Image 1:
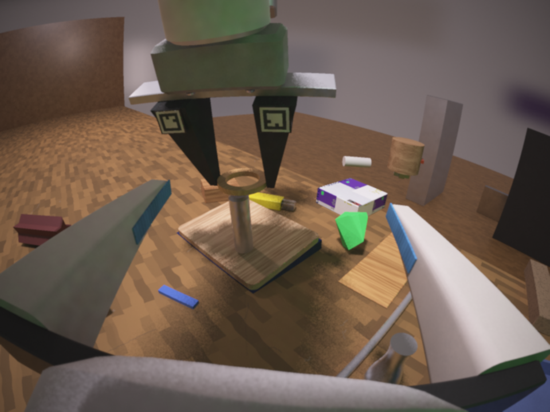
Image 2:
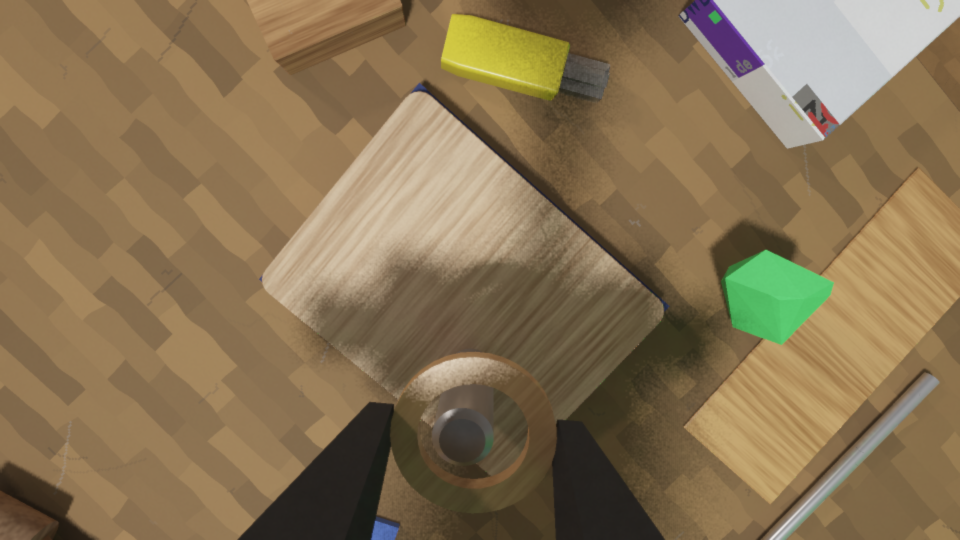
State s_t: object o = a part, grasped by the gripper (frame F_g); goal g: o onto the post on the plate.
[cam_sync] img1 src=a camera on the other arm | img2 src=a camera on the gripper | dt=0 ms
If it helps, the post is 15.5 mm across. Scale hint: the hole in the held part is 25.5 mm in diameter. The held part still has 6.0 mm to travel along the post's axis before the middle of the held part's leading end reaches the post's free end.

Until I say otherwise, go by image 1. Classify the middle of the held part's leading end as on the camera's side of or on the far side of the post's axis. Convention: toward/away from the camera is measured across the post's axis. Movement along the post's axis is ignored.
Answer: Far side
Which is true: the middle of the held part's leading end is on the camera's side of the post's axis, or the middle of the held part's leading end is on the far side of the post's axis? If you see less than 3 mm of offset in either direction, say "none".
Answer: Far side
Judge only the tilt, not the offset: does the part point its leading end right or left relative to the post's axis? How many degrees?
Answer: 0°
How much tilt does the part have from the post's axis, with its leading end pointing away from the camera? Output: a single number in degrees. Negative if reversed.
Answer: 0
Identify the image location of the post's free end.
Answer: [238, 194]
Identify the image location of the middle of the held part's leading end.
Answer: [242, 183]
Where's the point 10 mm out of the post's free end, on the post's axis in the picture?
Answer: [237, 182]
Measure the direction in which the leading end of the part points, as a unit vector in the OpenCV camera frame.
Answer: [0.01, 0.84, 0.53]
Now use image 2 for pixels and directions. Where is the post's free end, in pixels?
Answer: [462, 440]
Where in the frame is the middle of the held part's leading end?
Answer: [473, 428]
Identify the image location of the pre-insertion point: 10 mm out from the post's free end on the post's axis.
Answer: [459, 461]
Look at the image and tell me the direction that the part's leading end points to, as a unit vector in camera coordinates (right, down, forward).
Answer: [0.02, -0.17, 0.99]
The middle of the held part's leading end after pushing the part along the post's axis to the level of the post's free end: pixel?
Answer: [474, 418]
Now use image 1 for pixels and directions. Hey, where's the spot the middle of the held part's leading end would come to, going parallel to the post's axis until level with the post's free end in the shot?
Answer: [243, 190]
